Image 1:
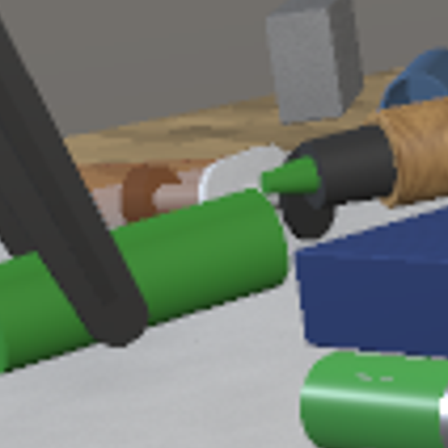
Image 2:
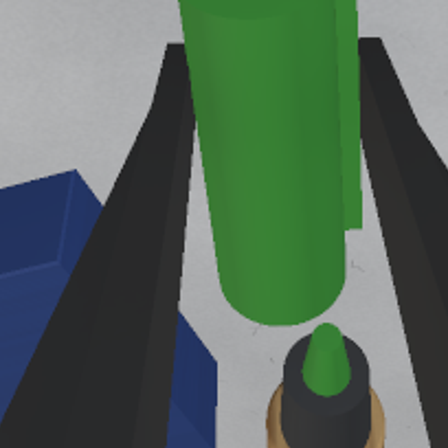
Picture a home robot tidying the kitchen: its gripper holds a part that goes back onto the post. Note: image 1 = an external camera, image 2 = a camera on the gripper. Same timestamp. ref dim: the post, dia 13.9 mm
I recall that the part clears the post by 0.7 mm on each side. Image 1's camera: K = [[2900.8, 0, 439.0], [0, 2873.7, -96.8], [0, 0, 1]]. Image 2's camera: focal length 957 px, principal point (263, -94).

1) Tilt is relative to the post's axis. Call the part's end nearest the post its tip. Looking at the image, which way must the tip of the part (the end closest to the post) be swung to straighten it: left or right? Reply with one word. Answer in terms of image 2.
left
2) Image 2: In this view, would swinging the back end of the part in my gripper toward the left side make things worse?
Yes
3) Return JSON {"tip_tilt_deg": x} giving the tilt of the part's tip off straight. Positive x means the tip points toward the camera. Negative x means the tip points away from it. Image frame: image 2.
{"tip_tilt_deg": 4}
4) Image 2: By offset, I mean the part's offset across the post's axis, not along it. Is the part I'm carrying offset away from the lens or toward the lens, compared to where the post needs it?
It's offset away from the lens.
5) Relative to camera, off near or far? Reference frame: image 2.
Far
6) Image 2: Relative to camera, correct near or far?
Near
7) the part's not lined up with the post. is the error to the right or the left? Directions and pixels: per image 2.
to the left
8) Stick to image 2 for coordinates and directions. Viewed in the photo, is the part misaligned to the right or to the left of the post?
Left
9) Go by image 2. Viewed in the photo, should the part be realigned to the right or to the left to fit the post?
Right
